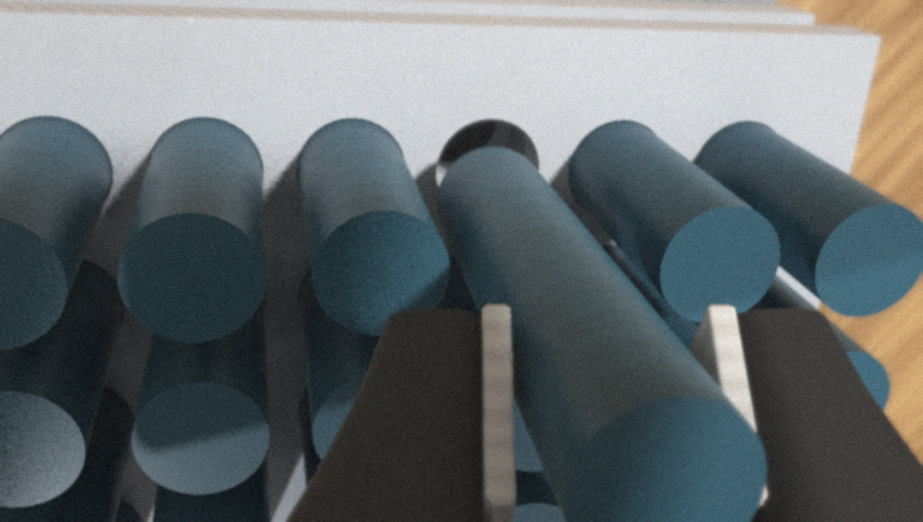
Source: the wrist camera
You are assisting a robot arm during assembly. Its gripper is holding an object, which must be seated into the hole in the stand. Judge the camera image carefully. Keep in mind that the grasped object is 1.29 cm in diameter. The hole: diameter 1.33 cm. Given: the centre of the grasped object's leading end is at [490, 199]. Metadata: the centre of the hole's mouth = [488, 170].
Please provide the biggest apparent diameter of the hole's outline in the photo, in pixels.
106 px
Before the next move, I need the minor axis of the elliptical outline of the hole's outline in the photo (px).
97 px
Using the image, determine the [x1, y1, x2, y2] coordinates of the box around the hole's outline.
[436, 119, 539, 218]
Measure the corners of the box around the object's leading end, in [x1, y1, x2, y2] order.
[437, 147, 543, 250]
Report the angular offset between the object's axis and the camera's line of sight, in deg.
20 deg
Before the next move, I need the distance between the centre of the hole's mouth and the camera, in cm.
12.2 cm
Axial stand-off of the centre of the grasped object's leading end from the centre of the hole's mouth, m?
0.0078 m
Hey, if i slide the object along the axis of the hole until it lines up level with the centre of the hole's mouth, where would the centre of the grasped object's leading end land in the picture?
[477, 178]
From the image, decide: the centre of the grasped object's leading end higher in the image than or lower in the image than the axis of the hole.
Lower
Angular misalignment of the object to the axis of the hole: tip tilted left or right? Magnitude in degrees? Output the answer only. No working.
Right, 3 deg
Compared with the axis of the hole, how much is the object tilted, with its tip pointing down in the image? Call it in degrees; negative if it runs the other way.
3
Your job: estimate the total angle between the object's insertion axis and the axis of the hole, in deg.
4 deg
